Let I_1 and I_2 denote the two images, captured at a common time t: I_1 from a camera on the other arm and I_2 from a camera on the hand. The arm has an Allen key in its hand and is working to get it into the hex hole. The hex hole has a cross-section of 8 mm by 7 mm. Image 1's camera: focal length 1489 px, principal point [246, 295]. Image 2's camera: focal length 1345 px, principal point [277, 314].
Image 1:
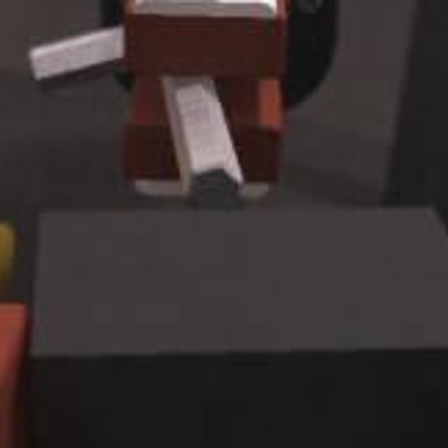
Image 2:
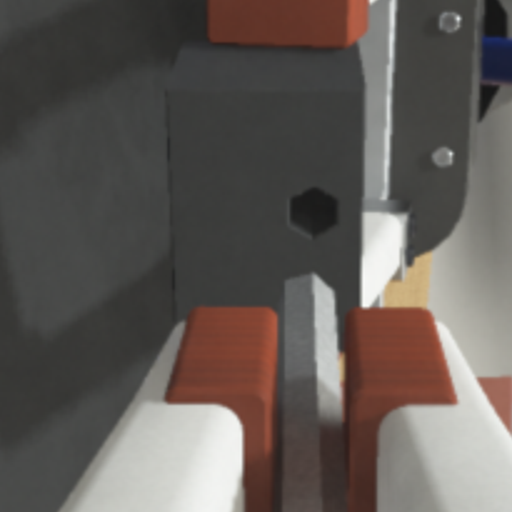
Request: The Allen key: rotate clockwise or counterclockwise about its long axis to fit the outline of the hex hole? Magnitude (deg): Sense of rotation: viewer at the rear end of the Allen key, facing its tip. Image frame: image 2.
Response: Counterclockwise, 15°

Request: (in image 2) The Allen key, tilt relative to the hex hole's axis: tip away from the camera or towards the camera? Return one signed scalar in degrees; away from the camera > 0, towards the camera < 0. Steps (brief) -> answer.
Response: Tip at [305, 297]
50 mm back along its center line: [310, 499]
If it were straight, that would be at [306, 492]
The difference has a component of 6.8 px away from the camera
At about 8.74 px/mm, that's 6.8 / 8.74 = 0.8 mm
Its rear end leans asin(0.8 / 50) = 1° that way, so its tip points towards the camera
Answer: -1
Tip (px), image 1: [214, 190]
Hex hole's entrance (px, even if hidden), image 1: [257, 272]
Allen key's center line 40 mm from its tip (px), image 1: [189, 89]
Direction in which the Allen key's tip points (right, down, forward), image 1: [0.11, 0.44, -0.89]
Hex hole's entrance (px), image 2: [312, 212]
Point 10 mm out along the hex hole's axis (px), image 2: [313, 235]
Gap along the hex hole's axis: 27.1 mm
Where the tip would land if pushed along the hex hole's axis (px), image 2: [305, 228]
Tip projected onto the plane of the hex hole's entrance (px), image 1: [234, 282]

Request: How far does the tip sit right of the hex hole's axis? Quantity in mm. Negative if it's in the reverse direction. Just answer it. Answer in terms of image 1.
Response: -2.7

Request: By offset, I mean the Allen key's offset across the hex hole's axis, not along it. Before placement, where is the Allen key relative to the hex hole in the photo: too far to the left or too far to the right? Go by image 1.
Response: It's too far to the left.
